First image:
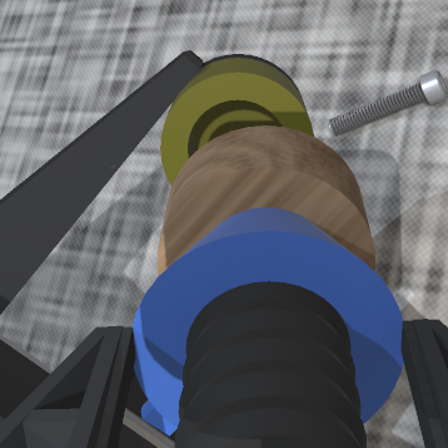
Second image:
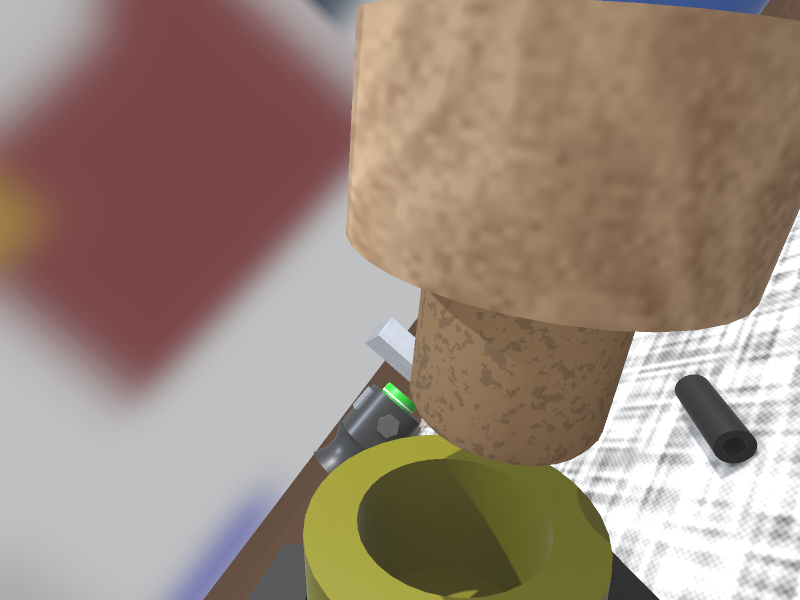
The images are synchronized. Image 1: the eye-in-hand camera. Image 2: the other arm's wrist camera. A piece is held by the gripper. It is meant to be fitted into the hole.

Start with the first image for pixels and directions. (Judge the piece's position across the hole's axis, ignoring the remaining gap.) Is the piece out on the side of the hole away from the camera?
Yes
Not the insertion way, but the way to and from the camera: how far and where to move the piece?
1.6 mm closer to the camera
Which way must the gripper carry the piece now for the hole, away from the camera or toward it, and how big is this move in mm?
Toward the camera, 1.6 mm.
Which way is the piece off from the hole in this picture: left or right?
right
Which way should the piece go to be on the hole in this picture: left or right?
left
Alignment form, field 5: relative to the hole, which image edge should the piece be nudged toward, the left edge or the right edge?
Left edge
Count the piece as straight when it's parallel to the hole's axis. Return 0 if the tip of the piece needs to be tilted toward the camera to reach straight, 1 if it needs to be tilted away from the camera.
1
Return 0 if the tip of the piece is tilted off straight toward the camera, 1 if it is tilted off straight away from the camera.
0
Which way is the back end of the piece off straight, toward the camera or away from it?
Away from the camera, by 9°.
